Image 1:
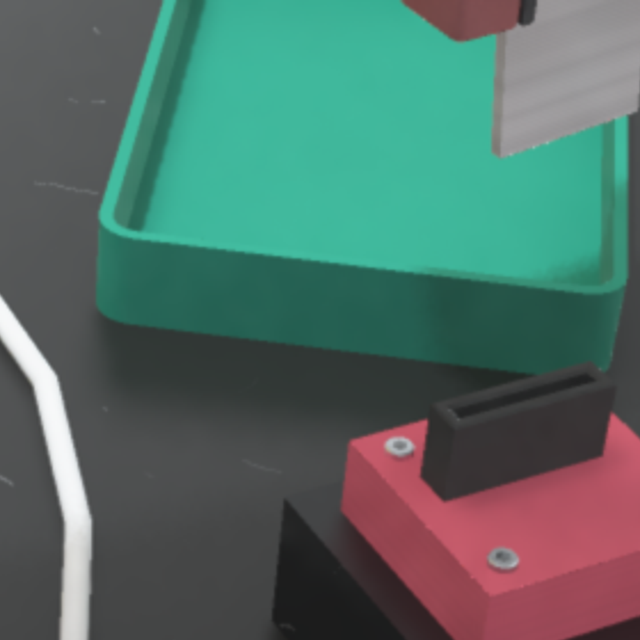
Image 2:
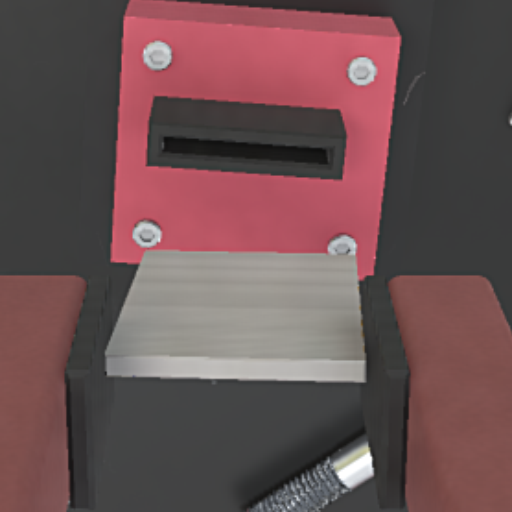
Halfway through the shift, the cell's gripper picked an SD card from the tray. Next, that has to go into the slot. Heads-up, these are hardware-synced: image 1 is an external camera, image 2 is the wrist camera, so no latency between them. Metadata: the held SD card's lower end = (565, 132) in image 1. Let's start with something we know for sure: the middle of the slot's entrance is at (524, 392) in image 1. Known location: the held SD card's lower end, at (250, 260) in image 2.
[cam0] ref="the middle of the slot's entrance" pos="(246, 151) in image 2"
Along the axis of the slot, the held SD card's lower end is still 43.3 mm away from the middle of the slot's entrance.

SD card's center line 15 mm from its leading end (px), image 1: (571, 32)
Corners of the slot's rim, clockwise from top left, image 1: (450, 407), (588, 369), (597, 378), (459, 416)
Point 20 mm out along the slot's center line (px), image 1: (544, 279)
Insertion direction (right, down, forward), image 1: [-0.06, 0.77, 0.63]
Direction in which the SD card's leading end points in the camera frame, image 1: [0.03, 0.80, 0.60]
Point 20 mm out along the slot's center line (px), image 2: (247, 199)
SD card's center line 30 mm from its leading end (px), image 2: (235, 361)
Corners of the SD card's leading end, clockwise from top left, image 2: (145, 249), (355, 253), (355, 271), (145, 267)
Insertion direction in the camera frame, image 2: [0.00, -0.30, 0.95]
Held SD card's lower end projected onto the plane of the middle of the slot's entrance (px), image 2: (247, 144)
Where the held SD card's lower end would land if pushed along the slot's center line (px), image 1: (521, 388)
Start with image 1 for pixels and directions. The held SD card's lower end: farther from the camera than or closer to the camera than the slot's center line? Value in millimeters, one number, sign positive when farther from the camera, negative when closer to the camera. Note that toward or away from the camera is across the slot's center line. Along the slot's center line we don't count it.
1
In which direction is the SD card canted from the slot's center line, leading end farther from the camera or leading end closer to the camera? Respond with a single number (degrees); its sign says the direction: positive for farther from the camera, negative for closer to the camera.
-1
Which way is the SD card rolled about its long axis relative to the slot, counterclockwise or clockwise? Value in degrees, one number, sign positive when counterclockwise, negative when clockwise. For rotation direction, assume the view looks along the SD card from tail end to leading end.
4
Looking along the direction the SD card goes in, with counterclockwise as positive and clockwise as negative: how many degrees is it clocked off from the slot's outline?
4°
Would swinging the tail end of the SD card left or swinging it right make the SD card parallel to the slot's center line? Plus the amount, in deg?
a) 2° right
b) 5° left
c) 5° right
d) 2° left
c
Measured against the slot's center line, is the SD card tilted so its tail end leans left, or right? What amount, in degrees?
Left, 5°
